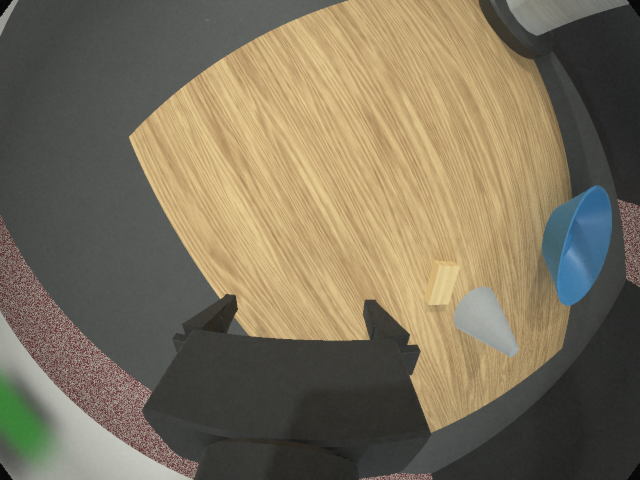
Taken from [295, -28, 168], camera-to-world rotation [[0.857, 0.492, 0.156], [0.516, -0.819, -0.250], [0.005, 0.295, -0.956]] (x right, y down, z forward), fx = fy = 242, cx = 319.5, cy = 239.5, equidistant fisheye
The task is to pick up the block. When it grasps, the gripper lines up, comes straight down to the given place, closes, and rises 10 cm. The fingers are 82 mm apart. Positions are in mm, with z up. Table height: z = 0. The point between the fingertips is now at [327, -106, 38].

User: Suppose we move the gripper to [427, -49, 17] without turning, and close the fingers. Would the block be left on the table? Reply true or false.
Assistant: true

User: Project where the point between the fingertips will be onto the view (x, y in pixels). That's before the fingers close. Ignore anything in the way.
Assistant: [448, 288]

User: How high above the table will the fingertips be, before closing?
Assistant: 17 mm
